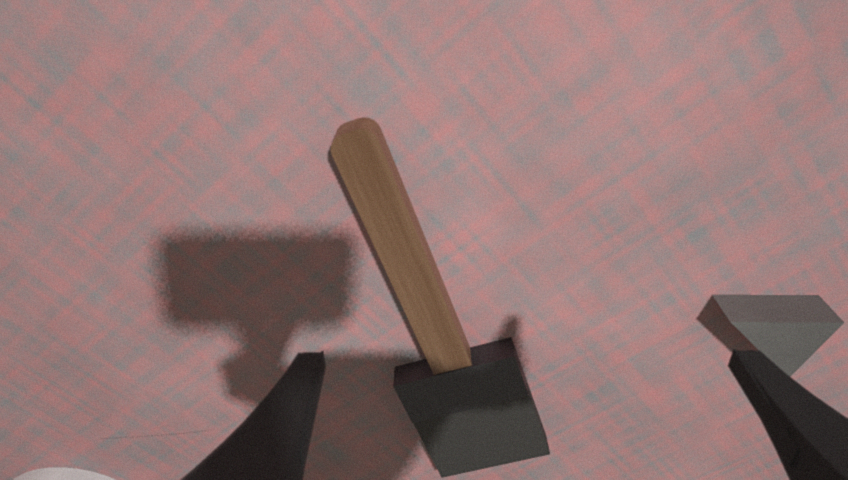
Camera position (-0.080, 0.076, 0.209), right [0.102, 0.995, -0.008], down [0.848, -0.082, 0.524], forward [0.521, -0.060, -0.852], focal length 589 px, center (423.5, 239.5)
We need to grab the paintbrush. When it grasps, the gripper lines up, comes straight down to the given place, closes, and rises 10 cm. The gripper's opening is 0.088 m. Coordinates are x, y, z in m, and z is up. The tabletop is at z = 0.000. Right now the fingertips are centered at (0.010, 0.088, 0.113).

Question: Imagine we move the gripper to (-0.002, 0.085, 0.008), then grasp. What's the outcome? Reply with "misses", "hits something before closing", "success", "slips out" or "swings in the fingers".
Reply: hits something before closing
